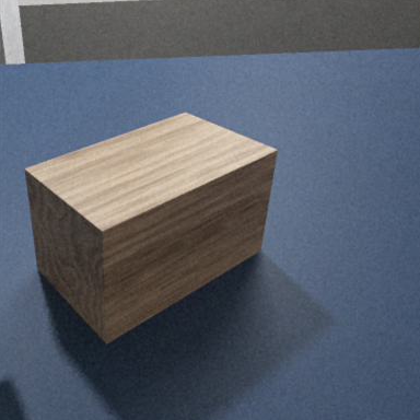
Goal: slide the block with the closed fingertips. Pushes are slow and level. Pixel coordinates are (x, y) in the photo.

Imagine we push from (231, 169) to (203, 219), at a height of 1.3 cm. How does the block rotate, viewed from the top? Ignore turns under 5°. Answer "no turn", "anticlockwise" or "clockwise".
clockwise
